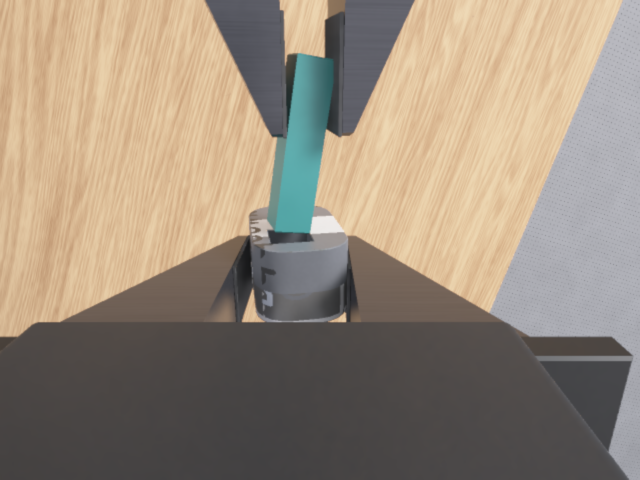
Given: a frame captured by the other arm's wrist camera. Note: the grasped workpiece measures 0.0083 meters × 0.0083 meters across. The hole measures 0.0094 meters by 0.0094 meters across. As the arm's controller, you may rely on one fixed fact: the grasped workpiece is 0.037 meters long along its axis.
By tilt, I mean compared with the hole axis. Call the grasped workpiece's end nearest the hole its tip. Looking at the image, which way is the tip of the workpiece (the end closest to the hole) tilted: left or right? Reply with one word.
left

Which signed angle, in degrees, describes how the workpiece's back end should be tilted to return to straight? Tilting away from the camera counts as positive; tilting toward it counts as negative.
-1.6°

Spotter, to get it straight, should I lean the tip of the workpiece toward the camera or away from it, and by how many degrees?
Away from the camera, 1.6°

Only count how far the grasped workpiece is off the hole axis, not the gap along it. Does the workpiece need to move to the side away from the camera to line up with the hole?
No
